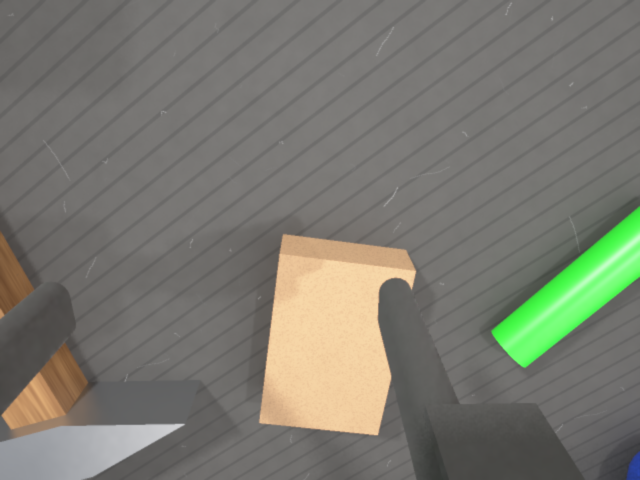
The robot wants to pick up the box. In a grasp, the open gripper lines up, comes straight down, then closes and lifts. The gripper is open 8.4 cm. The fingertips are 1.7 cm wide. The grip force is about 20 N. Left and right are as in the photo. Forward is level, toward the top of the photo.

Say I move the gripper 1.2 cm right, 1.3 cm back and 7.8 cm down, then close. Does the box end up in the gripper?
No.

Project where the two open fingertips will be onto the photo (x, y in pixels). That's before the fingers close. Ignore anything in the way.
[190, 245] and [382, 243]

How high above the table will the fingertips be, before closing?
0.4 cm

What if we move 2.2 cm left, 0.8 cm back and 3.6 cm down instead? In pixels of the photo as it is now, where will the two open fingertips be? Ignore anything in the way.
[62, 278] and [301, 275]

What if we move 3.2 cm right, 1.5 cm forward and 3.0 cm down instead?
[208, 220] and [466, 218]
